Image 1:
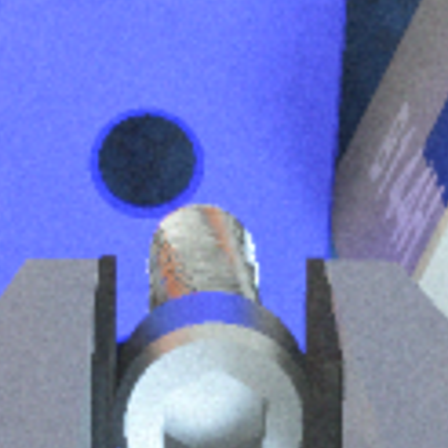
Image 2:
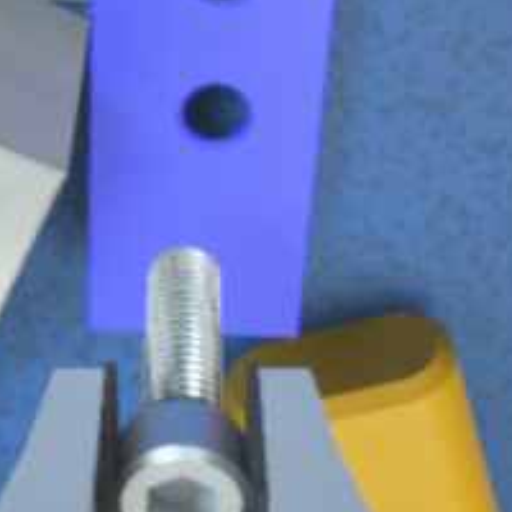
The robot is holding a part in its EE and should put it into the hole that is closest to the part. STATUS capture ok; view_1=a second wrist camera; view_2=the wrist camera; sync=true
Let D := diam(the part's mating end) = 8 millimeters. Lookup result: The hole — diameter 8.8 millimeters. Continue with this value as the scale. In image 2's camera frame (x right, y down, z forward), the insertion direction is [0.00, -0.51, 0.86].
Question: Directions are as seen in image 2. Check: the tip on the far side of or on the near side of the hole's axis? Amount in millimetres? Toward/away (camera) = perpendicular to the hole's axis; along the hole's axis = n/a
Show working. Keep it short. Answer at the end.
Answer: Image 2: tip at (183, 273), hole at (215, 116)
Image 1: tip at (200, 251), hole at (146, 163)
Let g be the gap along the axis, d the offset away from image 2's camera, and s the offset to the right in image 2
s ≈ -4.2 mm
In image 2 it looks 17.5 mm out along the axis: 0.48 g + 0.88 d + 0.02 s = 17.5
In image 1 it looks 6.5 mm out along the axis: 0.26 g - 0.97 d + 0.02 s = 6.5
Solving: g = 32.9 mm, d = 2.0 mm
Answer: Far side, 2.0 mm
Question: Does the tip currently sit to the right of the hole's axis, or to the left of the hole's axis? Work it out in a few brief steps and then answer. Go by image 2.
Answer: Tip at (183, 273), hole at (215, 116)
Gap along the axis ≈ 32.8 mm
Pushed straight in, it lands at (184, 130)
Its miss has a component of 31.2 px left
Scale that way ≈ 7.5 px/mm
Offset = 31.2 / 7.5 = 4.2 mm
Answer: Left
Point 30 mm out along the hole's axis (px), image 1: (145, 266)
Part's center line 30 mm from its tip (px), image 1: (211, 393)
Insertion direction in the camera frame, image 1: [-0.01, -0.16, 0.99]
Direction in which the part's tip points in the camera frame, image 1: [-0.01, -0.16, 0.99]
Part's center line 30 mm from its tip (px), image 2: (181, 462)
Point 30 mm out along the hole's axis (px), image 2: (220, 244)
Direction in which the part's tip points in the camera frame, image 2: [0.01, -0.51, 0.86]
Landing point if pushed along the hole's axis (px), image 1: (193, 141)
